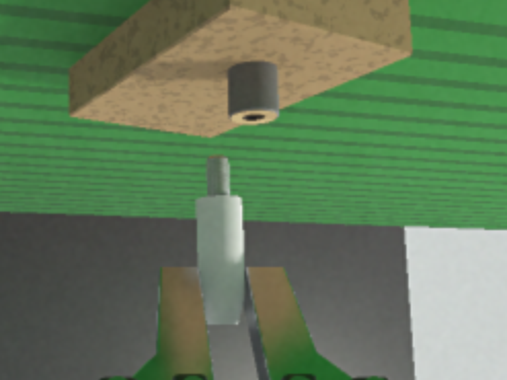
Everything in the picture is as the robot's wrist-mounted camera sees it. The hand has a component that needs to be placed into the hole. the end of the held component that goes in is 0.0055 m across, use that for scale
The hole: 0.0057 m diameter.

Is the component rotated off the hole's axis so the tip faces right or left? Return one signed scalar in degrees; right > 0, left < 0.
-1
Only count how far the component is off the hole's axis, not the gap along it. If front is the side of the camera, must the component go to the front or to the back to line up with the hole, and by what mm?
To the front, 5.7 mm.
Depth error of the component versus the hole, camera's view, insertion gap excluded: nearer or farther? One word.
farther
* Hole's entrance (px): (253, 117)
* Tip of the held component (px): (217, 156)
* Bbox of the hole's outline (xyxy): [241, 113, 265, 120]
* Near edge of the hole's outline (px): (254, 113)
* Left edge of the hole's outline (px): (241, 118)
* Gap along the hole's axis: 8.0 mm
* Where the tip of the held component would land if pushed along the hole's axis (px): (216, 126)
